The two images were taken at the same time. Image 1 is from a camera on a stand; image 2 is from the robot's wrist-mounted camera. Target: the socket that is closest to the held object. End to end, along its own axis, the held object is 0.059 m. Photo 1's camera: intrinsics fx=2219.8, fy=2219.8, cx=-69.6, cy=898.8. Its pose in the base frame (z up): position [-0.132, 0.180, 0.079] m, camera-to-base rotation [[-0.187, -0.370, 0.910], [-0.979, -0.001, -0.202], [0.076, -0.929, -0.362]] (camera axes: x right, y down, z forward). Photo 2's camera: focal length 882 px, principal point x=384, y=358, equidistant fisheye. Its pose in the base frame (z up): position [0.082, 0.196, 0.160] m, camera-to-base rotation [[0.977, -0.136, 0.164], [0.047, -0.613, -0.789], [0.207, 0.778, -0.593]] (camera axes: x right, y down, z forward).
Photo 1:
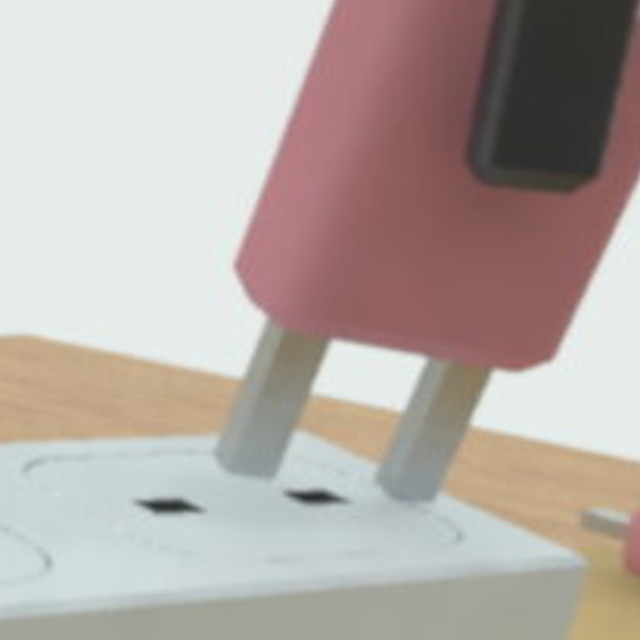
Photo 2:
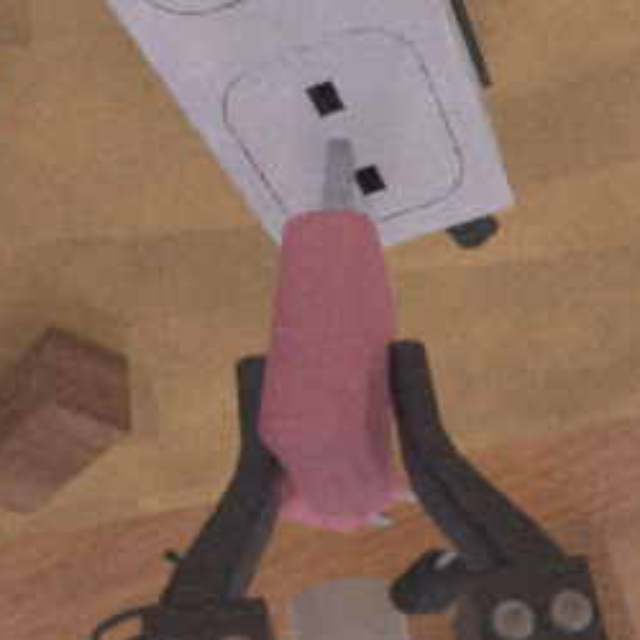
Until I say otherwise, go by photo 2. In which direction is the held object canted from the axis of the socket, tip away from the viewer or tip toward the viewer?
toward
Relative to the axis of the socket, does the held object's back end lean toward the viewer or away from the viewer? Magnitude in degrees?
away, 6.8°
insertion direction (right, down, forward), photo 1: [-0.14, 0.88, 0.45]
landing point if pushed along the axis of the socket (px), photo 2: x=350, y=177
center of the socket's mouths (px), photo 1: x=244, y=501
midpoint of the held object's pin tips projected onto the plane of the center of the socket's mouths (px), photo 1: x=318, y=506
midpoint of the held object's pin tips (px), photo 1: x=323, y=482
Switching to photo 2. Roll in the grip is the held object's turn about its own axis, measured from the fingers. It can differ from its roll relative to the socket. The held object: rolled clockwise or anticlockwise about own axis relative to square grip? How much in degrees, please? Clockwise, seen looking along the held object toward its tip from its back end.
anticlockwise, 10.6°
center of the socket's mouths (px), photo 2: x=348, y=141
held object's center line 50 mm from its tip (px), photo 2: x=332, y=431
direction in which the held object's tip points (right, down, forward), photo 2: [0.04, -0.88, 0.47]
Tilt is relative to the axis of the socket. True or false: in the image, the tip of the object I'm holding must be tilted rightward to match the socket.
False
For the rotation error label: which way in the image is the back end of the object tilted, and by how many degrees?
Left, 8.7°
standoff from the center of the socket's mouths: 3 mm
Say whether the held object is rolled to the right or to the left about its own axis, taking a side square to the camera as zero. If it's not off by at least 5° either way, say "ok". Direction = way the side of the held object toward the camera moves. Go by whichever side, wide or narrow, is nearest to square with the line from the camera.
left
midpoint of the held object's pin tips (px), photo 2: x=352, y=187
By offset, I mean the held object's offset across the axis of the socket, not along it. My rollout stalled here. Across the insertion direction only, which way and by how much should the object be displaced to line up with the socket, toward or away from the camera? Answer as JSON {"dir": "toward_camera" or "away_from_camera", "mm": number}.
{"dir": "toward_camera", "mm": 9}
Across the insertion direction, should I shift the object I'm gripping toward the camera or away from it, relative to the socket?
I should shift it toward the camera.
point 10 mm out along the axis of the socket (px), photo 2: x=352, y=177
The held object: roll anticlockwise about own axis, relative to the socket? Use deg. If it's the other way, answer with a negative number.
-12.2
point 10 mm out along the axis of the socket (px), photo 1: x=262, y=414
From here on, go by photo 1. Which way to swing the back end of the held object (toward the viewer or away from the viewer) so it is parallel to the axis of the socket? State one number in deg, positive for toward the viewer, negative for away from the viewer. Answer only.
-4.6
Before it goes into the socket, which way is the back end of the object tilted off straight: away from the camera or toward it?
The back end is tilted 4.6° toward the camera.
